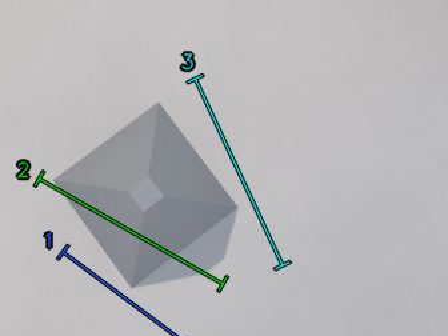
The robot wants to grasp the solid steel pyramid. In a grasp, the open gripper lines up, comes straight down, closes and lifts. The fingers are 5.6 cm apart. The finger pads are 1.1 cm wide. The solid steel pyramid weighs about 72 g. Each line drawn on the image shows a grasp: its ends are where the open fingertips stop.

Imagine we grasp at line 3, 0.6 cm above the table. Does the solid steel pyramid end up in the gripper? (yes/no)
no
